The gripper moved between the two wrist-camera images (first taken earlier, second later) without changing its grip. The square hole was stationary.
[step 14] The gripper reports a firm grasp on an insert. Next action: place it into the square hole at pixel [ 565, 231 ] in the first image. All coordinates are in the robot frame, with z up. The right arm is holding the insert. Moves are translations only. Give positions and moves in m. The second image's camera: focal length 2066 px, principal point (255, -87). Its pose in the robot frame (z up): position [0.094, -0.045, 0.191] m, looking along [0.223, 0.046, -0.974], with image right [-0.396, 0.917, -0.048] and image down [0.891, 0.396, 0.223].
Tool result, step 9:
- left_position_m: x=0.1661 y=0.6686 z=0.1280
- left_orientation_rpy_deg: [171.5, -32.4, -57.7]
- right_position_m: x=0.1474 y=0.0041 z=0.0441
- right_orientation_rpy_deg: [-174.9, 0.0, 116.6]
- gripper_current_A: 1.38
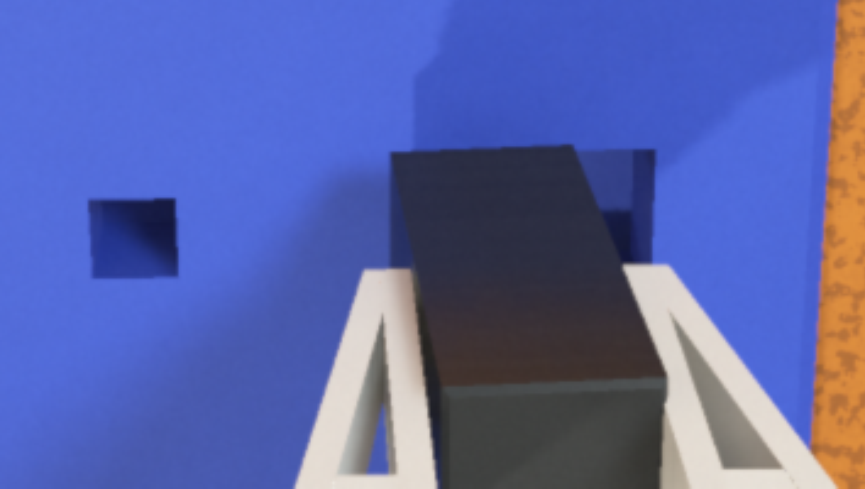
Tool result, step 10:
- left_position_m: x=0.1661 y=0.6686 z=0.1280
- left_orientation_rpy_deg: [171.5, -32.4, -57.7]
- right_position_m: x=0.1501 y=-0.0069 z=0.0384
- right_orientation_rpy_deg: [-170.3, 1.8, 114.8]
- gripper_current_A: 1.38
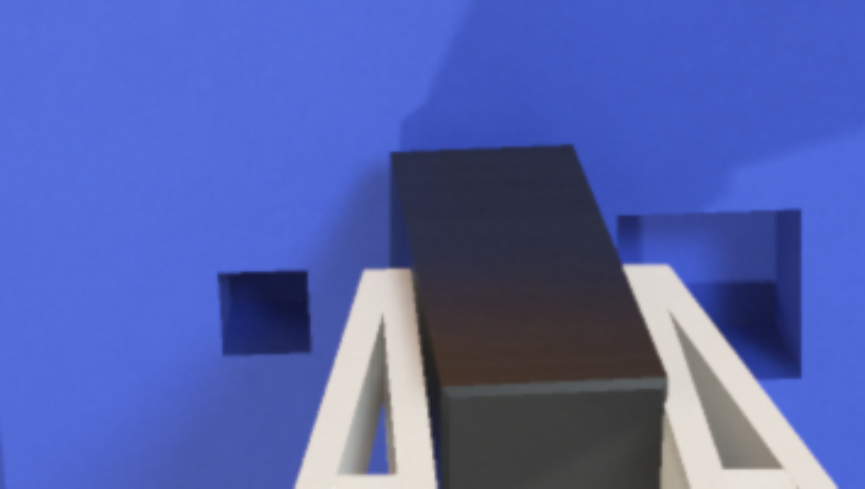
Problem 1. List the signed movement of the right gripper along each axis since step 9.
x=0.0027 y=-0.0110 z=-0.0057
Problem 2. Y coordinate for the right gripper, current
-0.0069
